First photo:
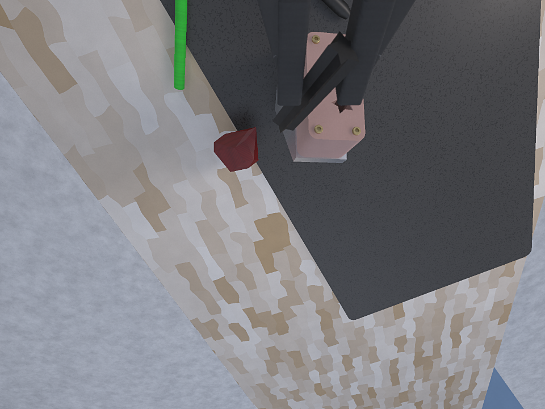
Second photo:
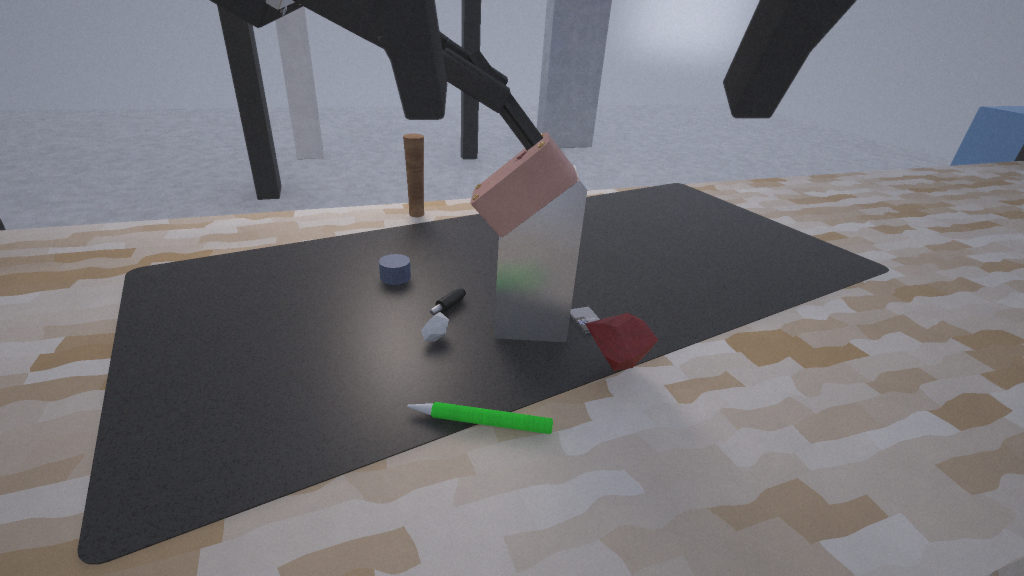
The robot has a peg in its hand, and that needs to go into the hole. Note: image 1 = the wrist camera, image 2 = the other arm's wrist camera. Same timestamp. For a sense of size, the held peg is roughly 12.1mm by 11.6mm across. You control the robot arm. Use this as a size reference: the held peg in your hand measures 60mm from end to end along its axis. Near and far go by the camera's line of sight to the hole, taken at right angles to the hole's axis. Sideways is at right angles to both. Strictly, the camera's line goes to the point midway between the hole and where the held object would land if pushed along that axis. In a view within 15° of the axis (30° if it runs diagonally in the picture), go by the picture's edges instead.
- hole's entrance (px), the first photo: (342, 102)
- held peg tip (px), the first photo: (283, 122)
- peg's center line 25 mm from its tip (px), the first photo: (302, 99)
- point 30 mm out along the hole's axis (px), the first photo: (365, 71)
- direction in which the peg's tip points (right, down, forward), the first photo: [-0.30, 0.14, 0.94]
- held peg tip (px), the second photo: (535, 144)
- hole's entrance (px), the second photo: (521, 156)
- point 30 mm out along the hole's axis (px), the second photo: (492, 120)
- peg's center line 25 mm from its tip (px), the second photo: (509, 108)
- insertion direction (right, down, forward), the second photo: [0.63, 0.68, 0.37]
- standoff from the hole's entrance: 7.7 mm
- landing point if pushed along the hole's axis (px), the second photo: (543, 154)
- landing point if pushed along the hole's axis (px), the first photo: (281, 128)

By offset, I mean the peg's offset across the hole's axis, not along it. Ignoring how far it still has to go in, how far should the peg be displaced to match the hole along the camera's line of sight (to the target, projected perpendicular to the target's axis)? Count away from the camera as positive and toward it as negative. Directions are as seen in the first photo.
+32.7 mm

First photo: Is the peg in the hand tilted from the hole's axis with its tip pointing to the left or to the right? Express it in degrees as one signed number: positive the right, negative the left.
-9

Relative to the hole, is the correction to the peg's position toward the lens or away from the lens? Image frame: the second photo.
Away from the lens
